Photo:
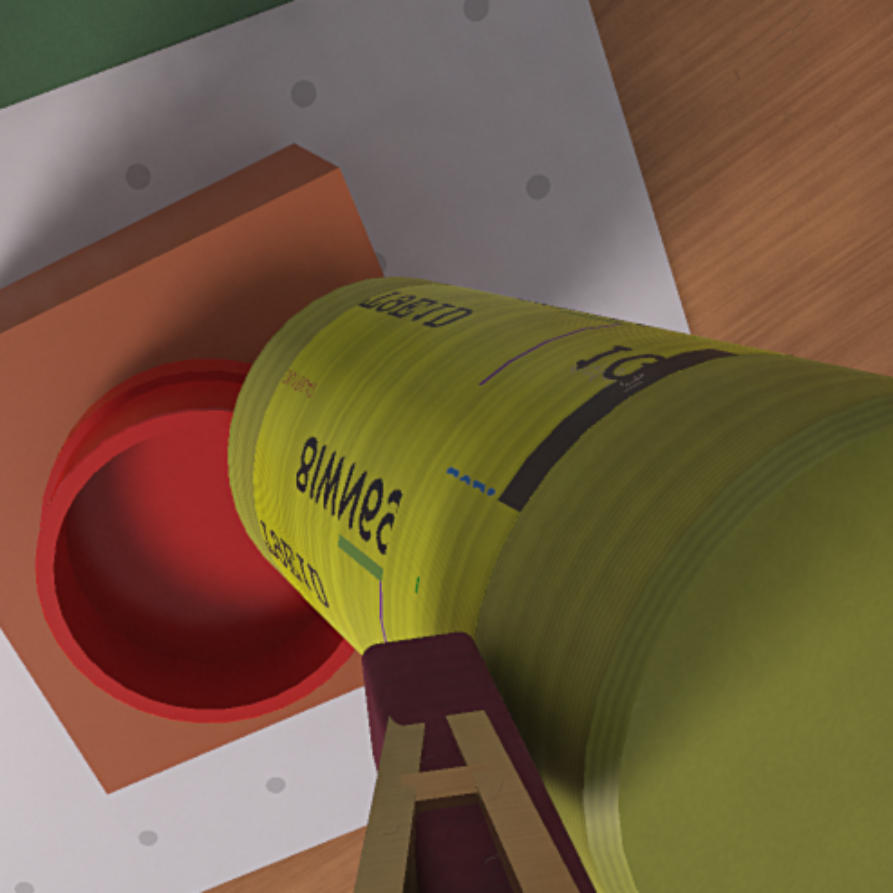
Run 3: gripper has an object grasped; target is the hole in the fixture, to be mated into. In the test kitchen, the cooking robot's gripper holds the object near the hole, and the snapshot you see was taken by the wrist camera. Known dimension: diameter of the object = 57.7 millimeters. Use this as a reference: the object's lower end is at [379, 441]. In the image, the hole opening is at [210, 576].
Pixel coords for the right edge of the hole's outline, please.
[363, 546]

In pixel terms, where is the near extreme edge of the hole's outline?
[176, 430]

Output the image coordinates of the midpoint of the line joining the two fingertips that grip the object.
[777, 646]

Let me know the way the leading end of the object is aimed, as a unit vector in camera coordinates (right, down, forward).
[-0.33, -0.30, 0.89]

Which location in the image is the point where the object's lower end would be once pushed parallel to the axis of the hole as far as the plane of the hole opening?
[370, 424]

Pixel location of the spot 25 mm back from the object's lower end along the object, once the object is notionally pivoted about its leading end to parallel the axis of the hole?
[403, 490]

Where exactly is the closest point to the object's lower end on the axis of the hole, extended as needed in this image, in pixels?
[210, 600]

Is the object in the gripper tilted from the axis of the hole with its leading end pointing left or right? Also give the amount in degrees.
17° left

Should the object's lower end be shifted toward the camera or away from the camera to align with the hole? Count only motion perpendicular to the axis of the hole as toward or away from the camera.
Away

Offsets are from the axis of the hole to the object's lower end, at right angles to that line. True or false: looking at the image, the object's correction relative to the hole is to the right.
False

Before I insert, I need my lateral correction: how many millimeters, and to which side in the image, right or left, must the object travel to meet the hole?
35.7 mm, left

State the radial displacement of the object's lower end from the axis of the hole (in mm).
43.2
